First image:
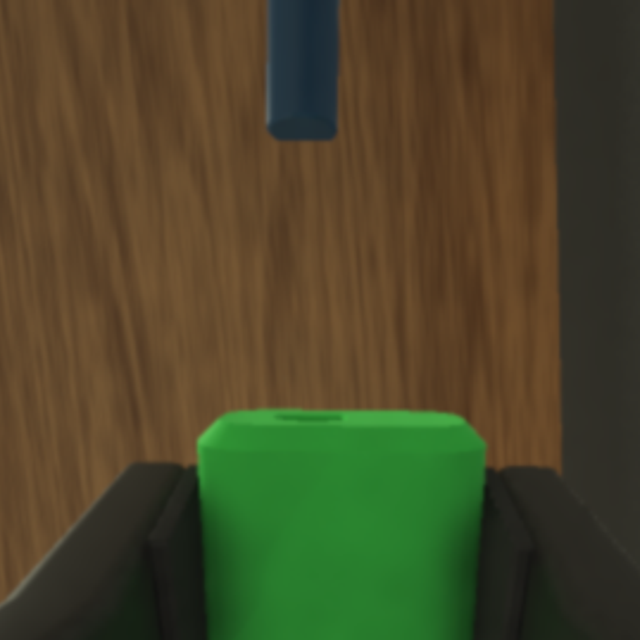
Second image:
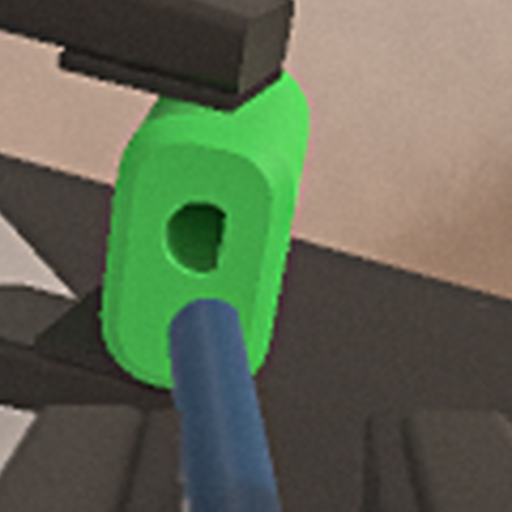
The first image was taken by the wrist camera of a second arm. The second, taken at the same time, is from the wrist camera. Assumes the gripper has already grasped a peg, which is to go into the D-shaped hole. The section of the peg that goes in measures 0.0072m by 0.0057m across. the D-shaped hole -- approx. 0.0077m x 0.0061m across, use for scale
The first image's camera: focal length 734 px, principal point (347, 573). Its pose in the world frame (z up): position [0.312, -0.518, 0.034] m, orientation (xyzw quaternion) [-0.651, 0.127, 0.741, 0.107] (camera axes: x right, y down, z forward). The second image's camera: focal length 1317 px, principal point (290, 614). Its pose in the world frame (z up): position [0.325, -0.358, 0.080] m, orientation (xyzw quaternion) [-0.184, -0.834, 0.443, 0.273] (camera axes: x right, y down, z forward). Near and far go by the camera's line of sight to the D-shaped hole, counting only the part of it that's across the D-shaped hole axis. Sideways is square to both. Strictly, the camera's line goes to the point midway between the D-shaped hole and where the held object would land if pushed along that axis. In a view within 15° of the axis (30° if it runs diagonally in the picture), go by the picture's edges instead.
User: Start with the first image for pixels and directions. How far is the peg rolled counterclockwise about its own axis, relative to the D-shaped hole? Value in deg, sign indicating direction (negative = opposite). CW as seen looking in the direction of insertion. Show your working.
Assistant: Across its tip, its midline runs from (267, 132) to (337, 133)
Matched to the D-shaped hole, that would run from (267, 131) to (337, 133)
So it's rolled about 2° clockwise
=> -2
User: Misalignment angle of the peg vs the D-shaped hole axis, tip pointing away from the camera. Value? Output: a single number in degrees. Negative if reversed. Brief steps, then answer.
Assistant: If it were straight, the peg would be seen about 103° from end-on
It's seen about 113° from end-on
Its tail end leans 113 - 103 = 10° away from the camera, so its tip points towards the camera
=> -10
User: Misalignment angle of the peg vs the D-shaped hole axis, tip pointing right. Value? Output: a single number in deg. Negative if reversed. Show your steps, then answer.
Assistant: Tip at (302, 132)
10 mm back along its center line: (303, 26)
If it were straight, that would be at (301, 16)
The difference has a component of 1.9 px right
At about 10.07 px/mm, that's 1.9 / 10.07 = 0.2 mm
Its tail end leans asin(0.2 / 10) = 1° that way, so its tip points left
=> -1
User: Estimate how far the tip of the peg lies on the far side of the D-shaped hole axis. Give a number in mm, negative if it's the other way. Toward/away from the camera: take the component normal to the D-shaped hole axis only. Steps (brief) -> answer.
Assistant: The first image: tip at (302, 132), D-shaped hole at (310, 416)
The second image: tip at (207, 335), D-shaped hole at (199, 238)
Let g be the gap along the axis, d the offset away from the first image's camera, and s the offset to the right in the first image
s ≈ -0.8 mm
In the first image it looks 28.4 mm out along the axis: 0.99 g + 0.11 d = 28.4
In the second image it looks 3.7 mm across the axis (right is positive): 0.97 d + 0.25 s = 3.7
Solving: g = 28.2 mm, d = 4.0 mm
=> 4.0
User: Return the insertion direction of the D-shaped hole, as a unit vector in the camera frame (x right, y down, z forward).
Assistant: [-0.01, 0.95, 0.31]
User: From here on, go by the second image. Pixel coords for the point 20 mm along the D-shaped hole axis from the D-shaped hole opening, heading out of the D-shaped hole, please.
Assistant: (175, 304)
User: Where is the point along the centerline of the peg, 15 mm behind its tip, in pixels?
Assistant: (220, 412)
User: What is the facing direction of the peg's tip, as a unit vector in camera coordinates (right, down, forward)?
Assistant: [-0.12, -0.58, 0.81]
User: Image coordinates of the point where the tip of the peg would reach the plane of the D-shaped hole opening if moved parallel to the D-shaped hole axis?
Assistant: (237, 237)
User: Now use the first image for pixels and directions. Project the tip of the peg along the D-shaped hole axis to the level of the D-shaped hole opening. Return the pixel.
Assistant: (304, 412)
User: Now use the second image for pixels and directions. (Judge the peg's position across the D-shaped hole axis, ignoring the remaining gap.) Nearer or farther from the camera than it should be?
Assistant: nearer
